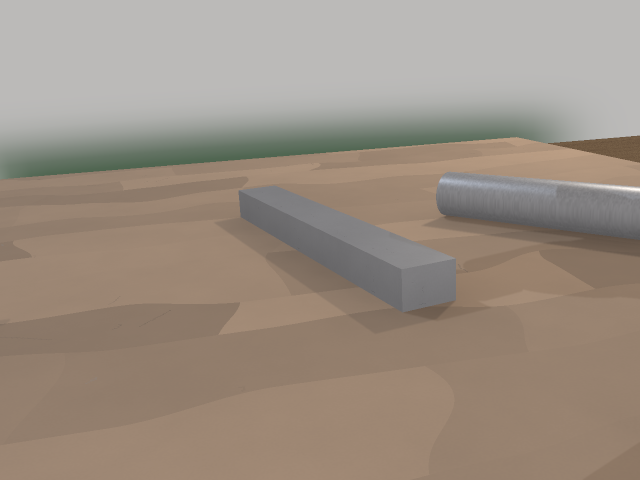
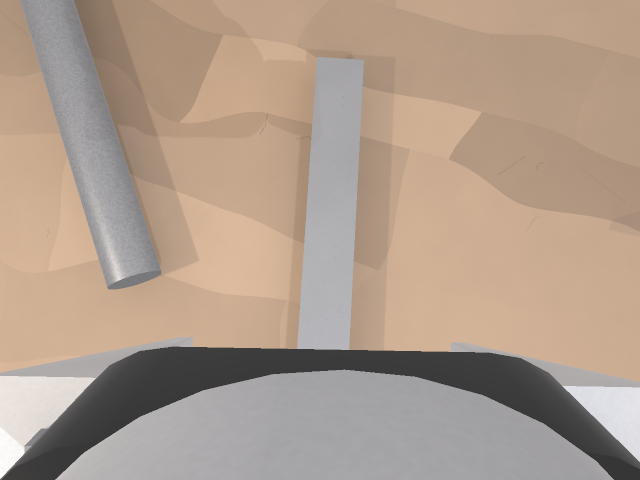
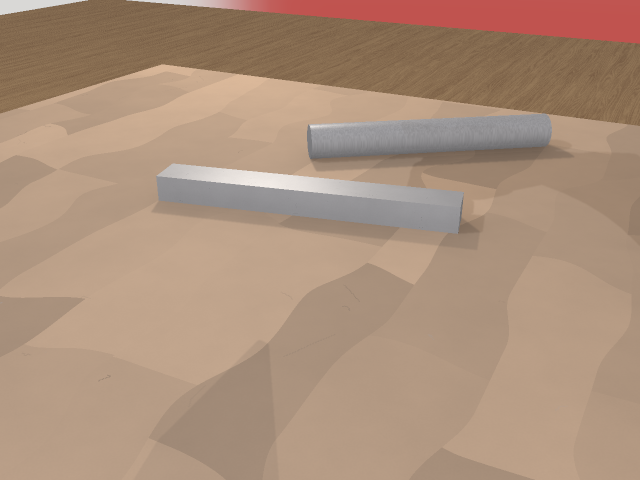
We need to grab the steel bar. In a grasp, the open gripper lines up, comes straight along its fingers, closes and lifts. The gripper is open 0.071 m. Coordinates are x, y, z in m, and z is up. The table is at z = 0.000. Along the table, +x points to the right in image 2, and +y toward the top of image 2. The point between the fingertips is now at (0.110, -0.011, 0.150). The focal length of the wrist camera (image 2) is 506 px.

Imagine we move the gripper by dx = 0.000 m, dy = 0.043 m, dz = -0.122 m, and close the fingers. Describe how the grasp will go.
The fingers miss it, and close on air.
